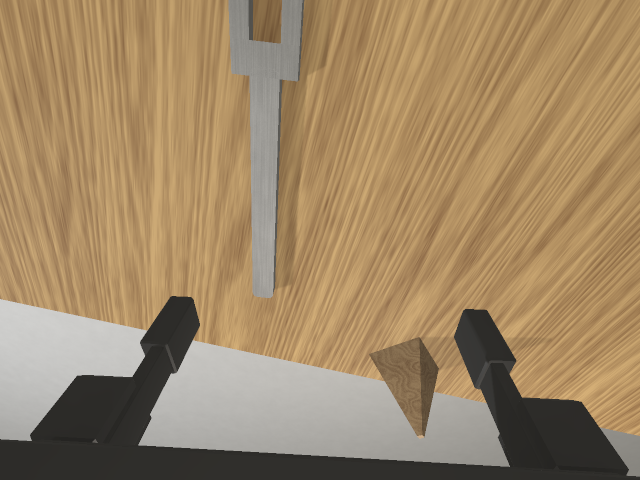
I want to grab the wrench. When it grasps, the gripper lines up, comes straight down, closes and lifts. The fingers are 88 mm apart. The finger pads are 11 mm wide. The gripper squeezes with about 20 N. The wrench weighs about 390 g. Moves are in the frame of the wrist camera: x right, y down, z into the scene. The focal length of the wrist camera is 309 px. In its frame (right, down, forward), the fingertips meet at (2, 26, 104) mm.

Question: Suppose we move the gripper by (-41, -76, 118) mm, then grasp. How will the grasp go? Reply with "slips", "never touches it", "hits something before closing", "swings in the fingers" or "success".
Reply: success
